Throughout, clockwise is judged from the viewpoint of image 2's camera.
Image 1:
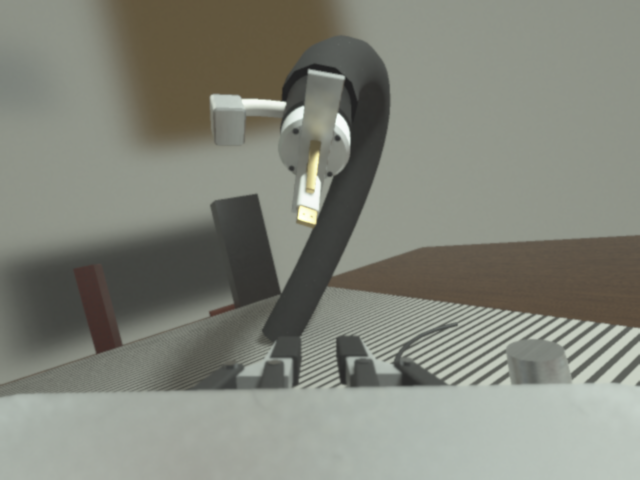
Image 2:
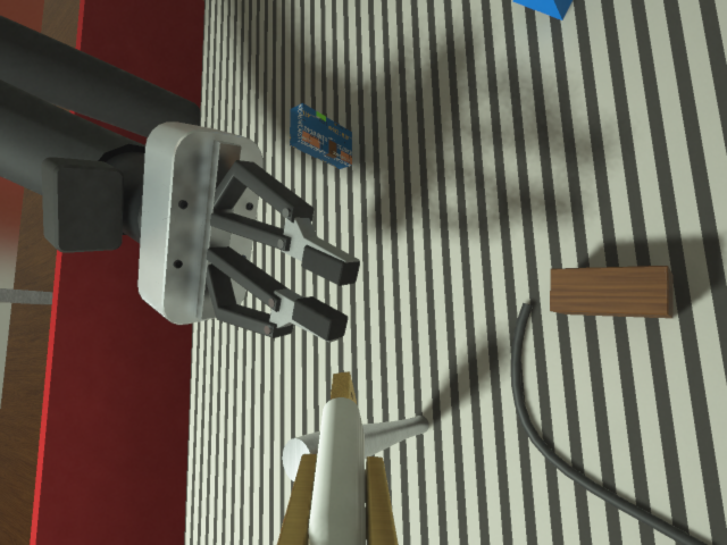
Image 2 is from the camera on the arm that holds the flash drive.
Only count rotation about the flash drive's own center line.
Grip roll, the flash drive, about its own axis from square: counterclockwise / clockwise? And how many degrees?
Counterclockwise, 13 degrees
